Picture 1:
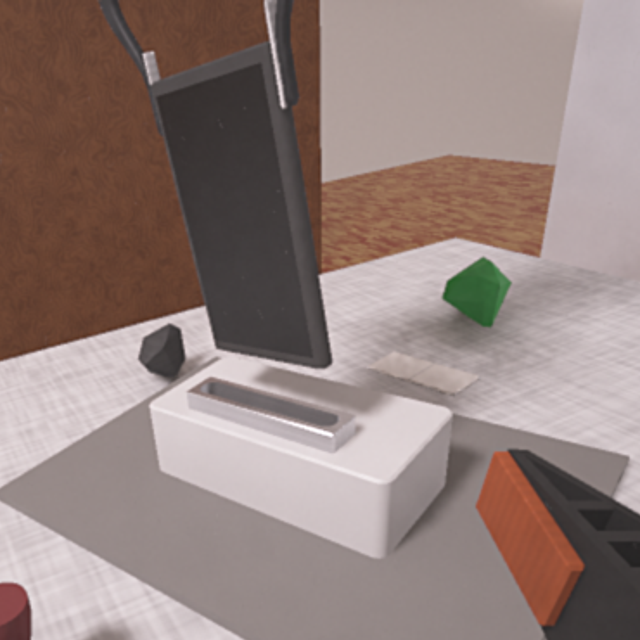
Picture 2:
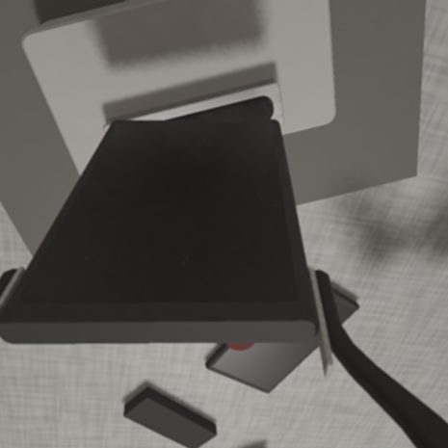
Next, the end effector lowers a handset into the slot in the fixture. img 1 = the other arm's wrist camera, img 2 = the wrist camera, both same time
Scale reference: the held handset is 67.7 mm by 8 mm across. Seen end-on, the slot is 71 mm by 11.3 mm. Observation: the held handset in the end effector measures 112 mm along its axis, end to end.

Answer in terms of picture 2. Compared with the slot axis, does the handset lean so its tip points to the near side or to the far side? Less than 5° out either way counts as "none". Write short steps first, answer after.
Tip at [195, 128]
50 mm back along its center line: [184, 189]
If it were straight, that would be at [204, 178]
The difference has a component of 7.9 px to the far side
At about 3.03 px/mm, that's 7.9 / 3.03 = 2.6 mm
Its rear end leans asin(2.6 / 50) = 3° that way, so its tip points to the near side
Answer: none

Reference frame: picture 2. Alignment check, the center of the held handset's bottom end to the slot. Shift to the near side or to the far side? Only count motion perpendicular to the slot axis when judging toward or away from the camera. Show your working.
Picture 2: tip at [195, 128], slot at [195, 125]
Picture 1: tip at [269, 355], slot at [265, 402]
Let g be the gap along the axis, d the offset away from picture 2's camera, and s the offset to the right in picture 2
s ≈ -0.3 mm
In picture 2 it looks 1.2 mm out along the axis: 0.29 g + 0.96 d = 1.2
In picture 1 it looks 19.8 mm out along the axis: 0.88 g - 0.36 d - 0.31 s = 19.8
Solving: g = 20.4 mm, d = -4.9 mm
Answer: Far side

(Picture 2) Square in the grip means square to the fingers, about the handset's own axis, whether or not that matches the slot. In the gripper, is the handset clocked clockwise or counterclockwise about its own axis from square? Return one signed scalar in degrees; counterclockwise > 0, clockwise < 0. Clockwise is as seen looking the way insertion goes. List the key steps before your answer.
Across its tip, its midline runs from [113, 129] to [277, 128]
Square in the fingers, that would run from [113, 128] to [277, 129]
So it's rolled about 1° counterclockwise
Answer: 1

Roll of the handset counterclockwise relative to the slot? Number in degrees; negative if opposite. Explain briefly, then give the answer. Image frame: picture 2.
Across its tip, its midline runs from [113, 129] to [277, 128]
Matched to the slot, that would run from [118, 144] to [276, 112]
So it's rolled about 11° clockwise
Answer: -11

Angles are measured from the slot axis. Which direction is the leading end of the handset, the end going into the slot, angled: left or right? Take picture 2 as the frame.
right

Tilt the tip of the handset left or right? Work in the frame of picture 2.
Left
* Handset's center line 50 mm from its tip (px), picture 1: [245, 239]
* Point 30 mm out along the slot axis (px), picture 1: [261, 339]
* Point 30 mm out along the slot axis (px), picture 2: [200, 149]
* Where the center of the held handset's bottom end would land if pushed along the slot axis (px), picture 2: [193, 114]
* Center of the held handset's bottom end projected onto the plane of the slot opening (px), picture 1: [271, 397]
